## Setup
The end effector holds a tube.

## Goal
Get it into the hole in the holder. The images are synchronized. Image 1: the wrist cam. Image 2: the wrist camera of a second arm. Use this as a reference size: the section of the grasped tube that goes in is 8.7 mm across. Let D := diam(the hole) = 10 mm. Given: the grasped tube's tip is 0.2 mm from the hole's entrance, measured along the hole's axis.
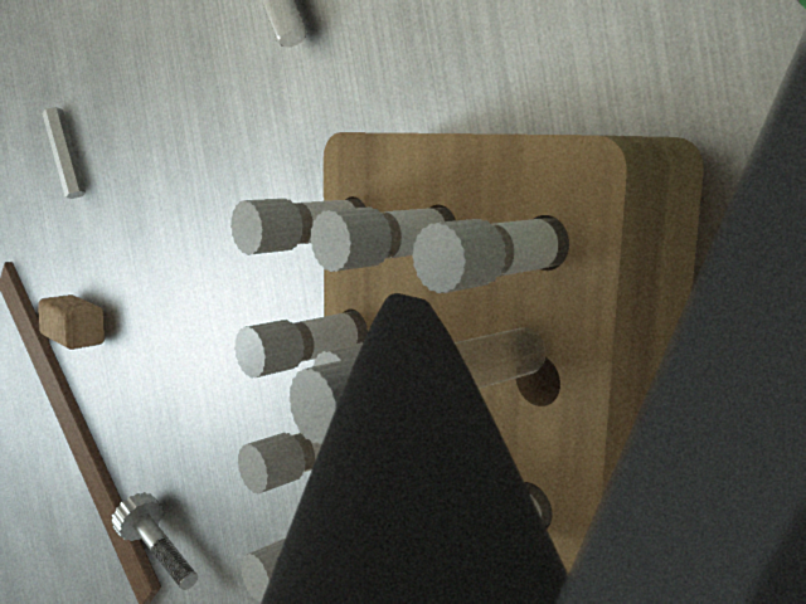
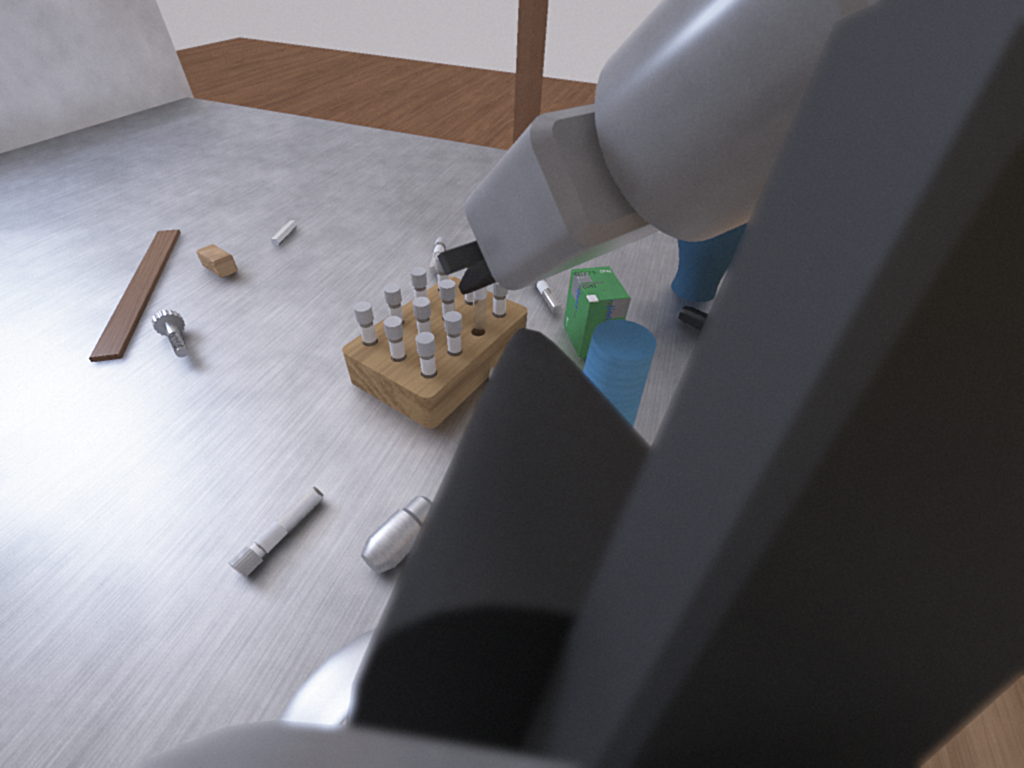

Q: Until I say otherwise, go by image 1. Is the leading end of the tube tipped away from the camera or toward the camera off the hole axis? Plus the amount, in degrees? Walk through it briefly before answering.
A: Leading end at [528, 349]
50 mm back along its center line: [316, 405]
If it were straight, that would be at [319, 412]
The difference has a component of 0.6 px away from the camera
At about 4.26 px/mm, that's 0.6 / 4.26 = 0.1 mm
Its tail end leans asin(0.1 / 50) = 0° that way
Final answer: 0°
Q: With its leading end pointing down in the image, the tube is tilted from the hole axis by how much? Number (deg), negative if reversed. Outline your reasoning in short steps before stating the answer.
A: Leading end at [528, 349]
50 mm back along its center line: [316, 405]
If it were straight, that would be at [319, 412]
The difference has a component of 7.6 px up in the image
At about 7.08 px/mm, that's 7.6 / 7.08 = 1.1 mm
Its tail end leans asin(1.1 / 50) = 1° that way, so its leading end points down in the image
Final answer: 1
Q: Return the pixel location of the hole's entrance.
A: [537, 380]
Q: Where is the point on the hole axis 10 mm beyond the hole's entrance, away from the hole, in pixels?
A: [504, 391]
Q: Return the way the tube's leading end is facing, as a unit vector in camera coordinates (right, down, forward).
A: [0.71, -0.12, 0.69]
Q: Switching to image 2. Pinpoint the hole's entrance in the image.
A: [478, 331]
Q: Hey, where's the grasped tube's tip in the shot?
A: [480, 326]
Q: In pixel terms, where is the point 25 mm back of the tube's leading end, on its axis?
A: [480, 295]
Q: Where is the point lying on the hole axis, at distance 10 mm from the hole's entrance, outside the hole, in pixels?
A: [478, 320]
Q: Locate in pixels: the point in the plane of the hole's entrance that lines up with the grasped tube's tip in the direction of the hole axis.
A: [480, 326]
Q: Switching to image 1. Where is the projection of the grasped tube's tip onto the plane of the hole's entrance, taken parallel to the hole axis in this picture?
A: [529, 349]
